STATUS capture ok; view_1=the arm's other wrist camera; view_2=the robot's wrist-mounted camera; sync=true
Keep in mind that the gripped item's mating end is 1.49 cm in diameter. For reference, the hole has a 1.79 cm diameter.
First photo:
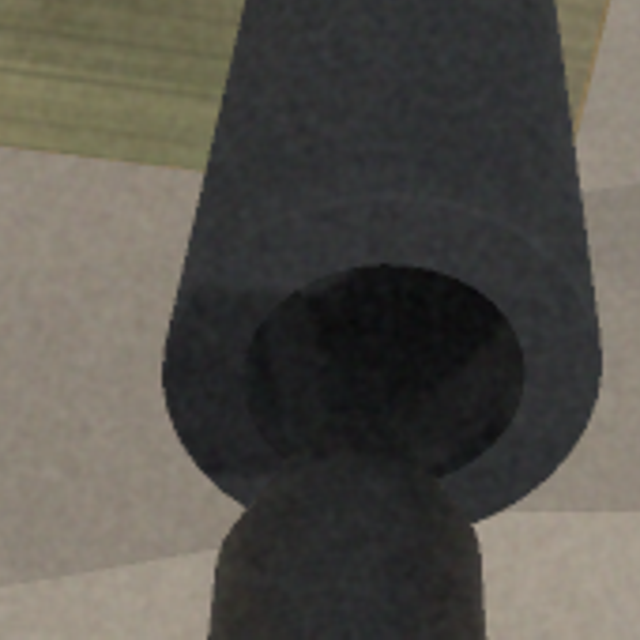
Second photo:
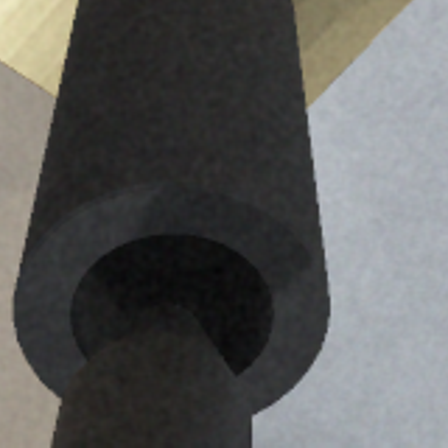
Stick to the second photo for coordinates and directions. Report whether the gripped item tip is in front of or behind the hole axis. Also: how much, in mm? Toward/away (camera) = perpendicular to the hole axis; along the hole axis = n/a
2.3 mm in front
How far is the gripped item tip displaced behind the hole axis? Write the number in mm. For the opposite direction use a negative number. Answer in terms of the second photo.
-2.3
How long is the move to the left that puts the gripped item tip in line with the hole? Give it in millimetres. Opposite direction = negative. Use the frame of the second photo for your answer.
-0.3
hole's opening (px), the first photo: (384,379)
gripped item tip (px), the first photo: (351,442)
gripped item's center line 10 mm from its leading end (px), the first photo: (349,586)
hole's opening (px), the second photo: (172,316)
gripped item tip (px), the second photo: (167,329)
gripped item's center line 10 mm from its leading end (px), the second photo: (154,431)
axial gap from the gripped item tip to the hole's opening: 3.7 mm
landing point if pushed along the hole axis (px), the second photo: (169,296)
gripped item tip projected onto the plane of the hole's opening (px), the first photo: (355,397)
